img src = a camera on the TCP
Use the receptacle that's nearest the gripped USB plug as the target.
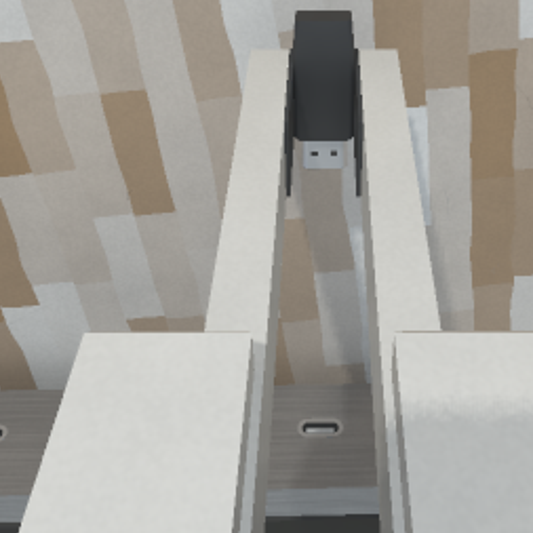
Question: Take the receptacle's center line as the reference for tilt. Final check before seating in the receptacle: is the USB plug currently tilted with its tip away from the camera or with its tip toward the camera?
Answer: It is tilted with its tip 8° toward the camera.
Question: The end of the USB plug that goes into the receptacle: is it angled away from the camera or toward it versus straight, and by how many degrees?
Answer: Toward the camera, 8°
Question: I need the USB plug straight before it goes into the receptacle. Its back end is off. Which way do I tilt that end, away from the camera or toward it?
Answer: Toward the camera.
